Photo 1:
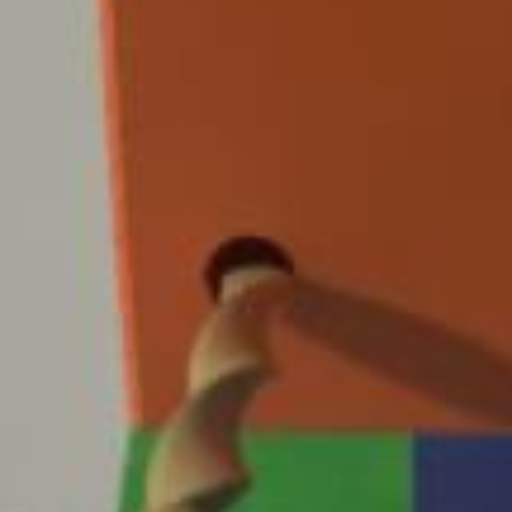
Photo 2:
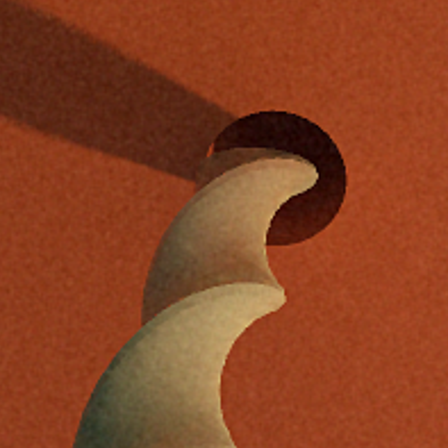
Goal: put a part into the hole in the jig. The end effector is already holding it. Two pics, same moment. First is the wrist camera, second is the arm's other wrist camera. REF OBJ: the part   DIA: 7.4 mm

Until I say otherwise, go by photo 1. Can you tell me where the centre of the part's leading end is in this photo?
[262, 284]
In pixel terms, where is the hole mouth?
[250, 279]
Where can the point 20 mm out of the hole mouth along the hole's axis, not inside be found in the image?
[219, 371]
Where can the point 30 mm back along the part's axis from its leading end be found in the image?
[214, 435]
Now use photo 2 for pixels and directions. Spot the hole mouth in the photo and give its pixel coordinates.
[274, 178]
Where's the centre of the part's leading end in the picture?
[257, 173]
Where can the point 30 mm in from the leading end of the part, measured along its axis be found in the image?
[179, 387]
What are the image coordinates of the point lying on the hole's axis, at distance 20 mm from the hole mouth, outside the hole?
[230, 310]
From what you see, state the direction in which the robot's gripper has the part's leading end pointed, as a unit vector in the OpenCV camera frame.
[0.00, -0.27, 0.96]
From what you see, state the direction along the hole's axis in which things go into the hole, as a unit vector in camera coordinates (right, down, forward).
[0.00, -0.27, 0.96]
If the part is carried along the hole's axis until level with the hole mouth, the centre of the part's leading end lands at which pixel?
[257, 172]
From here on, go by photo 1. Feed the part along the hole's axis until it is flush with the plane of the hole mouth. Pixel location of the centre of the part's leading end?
[262, 284]
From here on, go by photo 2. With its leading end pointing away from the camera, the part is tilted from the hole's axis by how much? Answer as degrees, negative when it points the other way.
0
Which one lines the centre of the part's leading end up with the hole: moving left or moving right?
right
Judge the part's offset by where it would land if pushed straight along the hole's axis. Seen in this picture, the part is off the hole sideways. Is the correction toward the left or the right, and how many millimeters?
Toward the right, 1.1 mm
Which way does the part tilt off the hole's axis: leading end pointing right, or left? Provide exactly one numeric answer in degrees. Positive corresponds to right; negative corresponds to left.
0
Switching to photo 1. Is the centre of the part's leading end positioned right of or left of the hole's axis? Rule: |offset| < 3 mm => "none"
none
